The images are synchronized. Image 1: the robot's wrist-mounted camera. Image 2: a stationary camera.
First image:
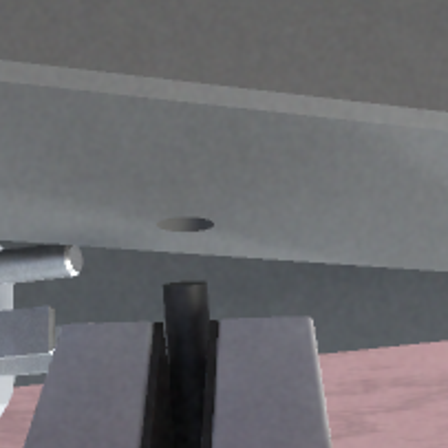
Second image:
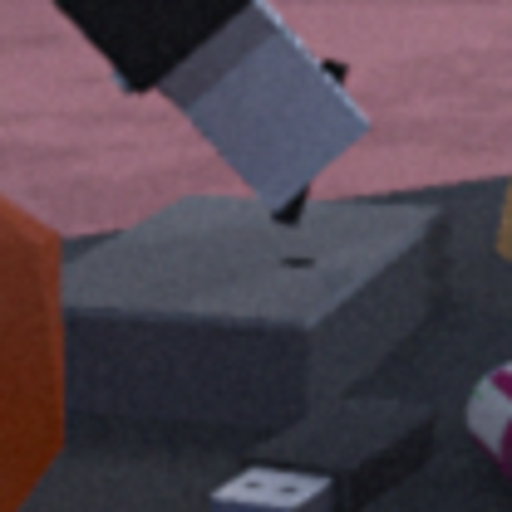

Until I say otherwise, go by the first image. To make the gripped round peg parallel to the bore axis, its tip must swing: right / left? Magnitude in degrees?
Right, 3°
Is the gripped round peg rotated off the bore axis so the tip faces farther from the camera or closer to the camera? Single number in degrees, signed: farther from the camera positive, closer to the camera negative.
-18
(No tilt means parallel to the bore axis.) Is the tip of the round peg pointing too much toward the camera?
Yes
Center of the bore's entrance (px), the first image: [185, 224]
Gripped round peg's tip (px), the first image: [184, 283]
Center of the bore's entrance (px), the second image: [298, 262]
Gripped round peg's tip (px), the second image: [283, 222]
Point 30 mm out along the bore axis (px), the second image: [297, 83]
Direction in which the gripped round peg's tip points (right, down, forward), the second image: [-0.31, 0.95, -0.01]
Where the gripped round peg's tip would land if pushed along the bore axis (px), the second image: [284, 263]
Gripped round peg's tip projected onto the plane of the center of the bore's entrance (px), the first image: [183, 218]
